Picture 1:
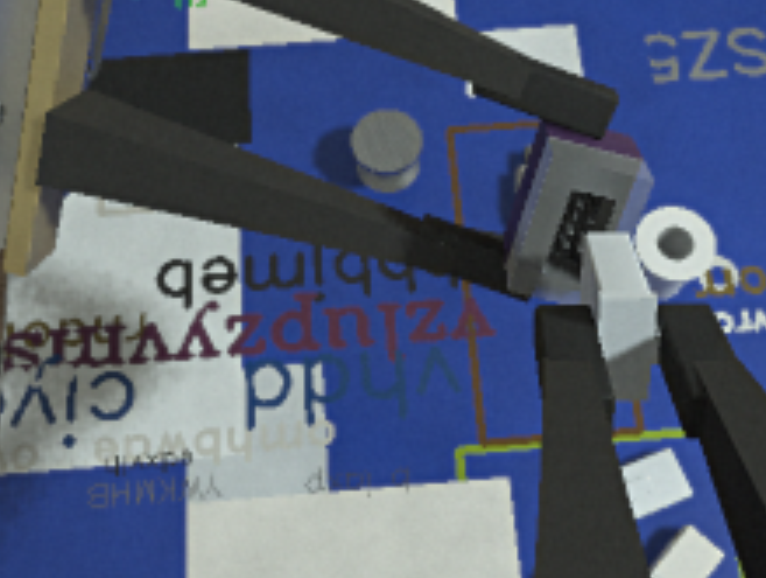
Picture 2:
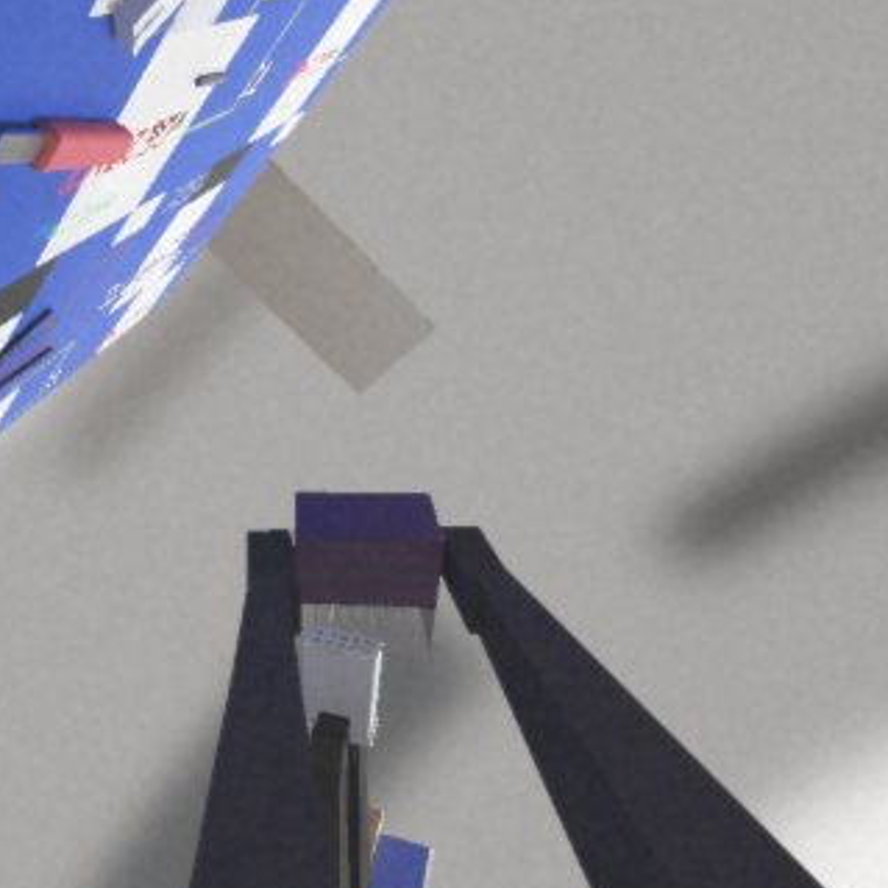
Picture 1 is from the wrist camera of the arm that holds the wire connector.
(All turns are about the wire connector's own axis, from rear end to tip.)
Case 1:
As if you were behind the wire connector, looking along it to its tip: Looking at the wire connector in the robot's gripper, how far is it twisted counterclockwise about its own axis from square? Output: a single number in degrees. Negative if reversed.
0
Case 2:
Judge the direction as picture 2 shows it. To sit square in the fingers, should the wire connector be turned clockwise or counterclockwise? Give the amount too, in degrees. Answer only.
0°
